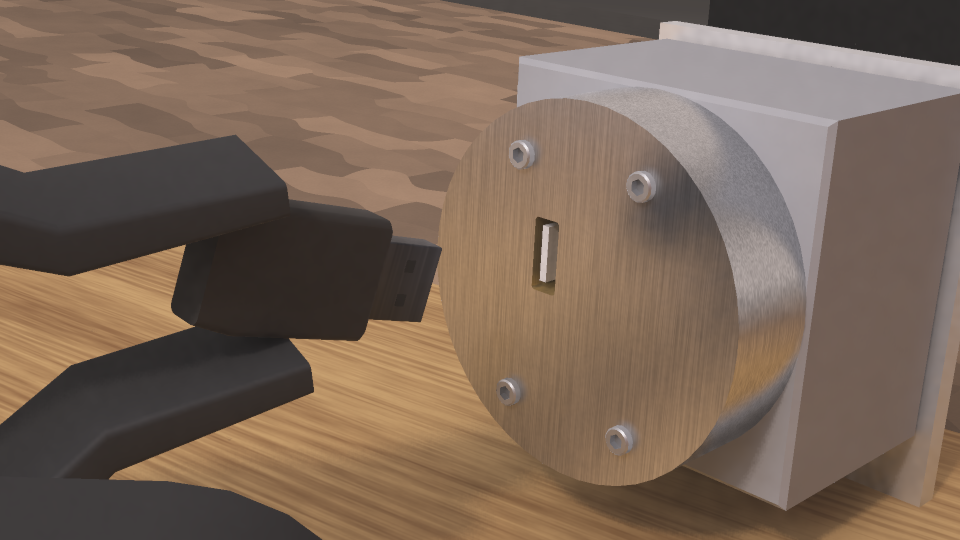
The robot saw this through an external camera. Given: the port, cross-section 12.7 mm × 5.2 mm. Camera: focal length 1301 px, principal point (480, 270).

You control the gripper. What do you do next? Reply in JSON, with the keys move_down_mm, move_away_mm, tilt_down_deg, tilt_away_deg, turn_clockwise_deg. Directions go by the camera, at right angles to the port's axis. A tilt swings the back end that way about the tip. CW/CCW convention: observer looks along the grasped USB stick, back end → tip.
{"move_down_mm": 1.4, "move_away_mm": -0.9, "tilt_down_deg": 14, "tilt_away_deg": 6, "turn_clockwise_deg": -4}

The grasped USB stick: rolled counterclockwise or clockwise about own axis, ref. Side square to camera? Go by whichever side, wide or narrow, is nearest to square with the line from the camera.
Clockwise
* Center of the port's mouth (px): (545, 256)
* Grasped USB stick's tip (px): (423, 280)
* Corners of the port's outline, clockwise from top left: (535, 215), (559, 223), (554, 296), (531, 288)
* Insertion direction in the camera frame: [0.71, -0.19, 0.68]
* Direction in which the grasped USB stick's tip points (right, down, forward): [0.68, 0.07, 0.73]
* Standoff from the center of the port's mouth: 26.1 mm
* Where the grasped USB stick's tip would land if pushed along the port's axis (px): (539, 249)
